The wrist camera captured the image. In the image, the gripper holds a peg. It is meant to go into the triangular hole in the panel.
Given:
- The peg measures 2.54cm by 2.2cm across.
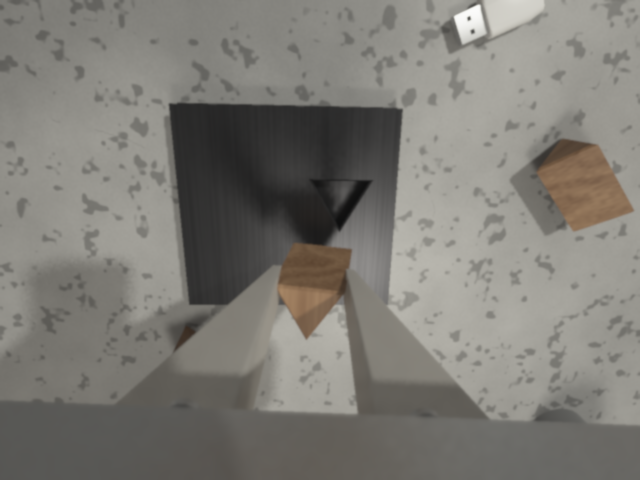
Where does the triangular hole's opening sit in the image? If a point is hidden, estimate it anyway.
[340, 197]
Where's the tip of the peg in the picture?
[322, 260]
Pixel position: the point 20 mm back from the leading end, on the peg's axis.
[315, 282]
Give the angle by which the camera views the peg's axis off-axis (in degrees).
26
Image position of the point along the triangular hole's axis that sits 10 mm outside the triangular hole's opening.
[342, 203]
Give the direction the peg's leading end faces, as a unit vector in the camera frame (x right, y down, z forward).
[0.11, -0.37, 0.92]
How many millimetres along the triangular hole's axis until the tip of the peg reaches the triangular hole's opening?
Hard to tell from nearly end-on: probably 2 to 21 mm. A side view would help.
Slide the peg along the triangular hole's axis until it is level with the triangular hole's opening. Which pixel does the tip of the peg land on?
[321, 248]
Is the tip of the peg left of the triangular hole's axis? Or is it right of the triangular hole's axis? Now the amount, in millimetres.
12.1 mm left
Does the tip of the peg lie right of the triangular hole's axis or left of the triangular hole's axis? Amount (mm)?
12.1 mm left
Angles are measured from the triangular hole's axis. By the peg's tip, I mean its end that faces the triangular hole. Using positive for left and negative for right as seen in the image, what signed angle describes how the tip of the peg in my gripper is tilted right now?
-9°
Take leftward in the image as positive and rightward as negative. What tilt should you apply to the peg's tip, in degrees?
9°
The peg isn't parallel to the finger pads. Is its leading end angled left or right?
Right
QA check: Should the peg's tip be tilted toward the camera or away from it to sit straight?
The tip should be tilted 2° away from the camera.
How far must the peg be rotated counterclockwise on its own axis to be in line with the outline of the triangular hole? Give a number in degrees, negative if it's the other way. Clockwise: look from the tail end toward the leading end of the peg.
2
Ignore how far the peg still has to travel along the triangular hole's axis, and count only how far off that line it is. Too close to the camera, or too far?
Too far.
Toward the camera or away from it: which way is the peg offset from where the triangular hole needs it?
Away
